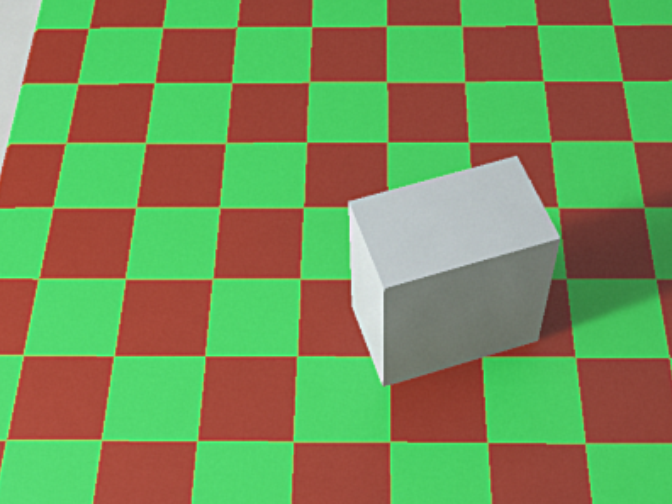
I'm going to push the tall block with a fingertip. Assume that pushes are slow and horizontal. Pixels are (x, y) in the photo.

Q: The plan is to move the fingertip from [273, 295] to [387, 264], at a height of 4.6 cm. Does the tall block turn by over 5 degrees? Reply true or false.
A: false

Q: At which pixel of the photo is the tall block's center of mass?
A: [448, 274]
